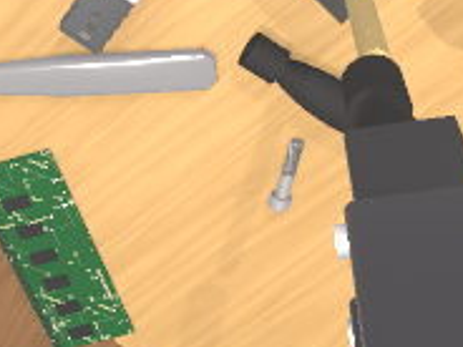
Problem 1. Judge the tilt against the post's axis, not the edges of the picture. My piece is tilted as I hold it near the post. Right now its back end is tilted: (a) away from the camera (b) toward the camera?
a
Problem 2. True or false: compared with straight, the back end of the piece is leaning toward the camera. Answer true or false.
false
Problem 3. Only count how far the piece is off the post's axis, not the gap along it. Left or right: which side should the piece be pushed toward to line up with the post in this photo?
right
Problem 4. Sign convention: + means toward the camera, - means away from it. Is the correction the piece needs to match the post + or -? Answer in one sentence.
The correction is -.
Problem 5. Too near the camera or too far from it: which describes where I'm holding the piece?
Too near the camera.
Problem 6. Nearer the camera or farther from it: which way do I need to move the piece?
Farther from it.
